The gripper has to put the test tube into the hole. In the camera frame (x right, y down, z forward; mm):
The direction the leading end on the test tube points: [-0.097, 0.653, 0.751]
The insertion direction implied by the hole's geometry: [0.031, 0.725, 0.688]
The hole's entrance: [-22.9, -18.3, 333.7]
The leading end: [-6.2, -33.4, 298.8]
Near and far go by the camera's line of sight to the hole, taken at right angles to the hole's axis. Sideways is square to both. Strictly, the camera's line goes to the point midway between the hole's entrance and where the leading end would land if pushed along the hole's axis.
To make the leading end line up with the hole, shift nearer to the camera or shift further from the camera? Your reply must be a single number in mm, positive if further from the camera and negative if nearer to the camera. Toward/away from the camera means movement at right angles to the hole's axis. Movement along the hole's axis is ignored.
+16.4
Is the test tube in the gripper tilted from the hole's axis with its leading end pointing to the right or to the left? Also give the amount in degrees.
Left, 7 deg
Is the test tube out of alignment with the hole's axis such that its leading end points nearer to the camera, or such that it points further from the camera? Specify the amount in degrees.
Further, 6 deg
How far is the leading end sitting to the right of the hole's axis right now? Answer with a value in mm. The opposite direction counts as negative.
+16.4
